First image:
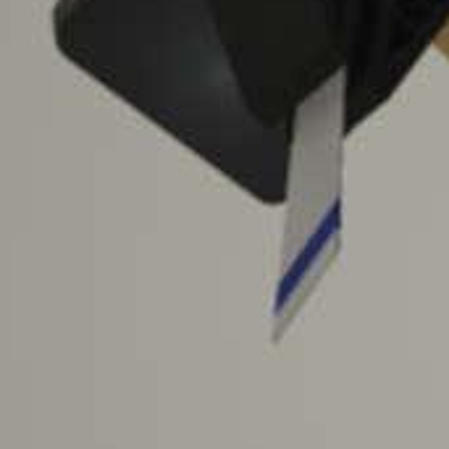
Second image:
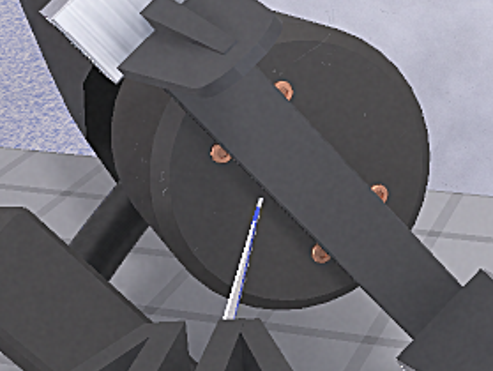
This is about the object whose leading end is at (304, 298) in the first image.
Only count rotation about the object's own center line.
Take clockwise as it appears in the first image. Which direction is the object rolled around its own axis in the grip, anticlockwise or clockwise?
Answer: anticlockwise
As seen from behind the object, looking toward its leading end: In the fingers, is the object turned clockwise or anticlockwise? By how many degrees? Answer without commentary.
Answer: clockwise, 16°
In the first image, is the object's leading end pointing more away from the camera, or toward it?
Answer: toward
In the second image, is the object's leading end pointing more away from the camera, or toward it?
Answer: away
